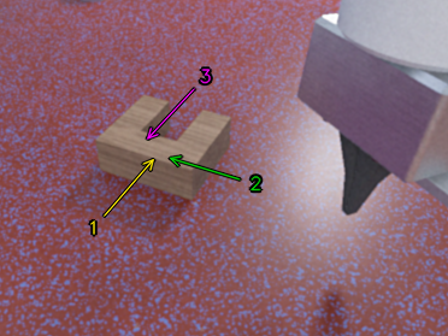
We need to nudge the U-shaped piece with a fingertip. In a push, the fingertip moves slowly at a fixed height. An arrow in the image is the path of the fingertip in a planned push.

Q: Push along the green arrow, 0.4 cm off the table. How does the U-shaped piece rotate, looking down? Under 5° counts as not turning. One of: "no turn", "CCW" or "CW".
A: no turn

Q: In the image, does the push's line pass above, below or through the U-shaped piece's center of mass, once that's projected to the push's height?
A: Through it

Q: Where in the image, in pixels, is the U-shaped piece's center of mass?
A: [163, 146]

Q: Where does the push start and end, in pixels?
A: From [239, 179] to [170, 158]
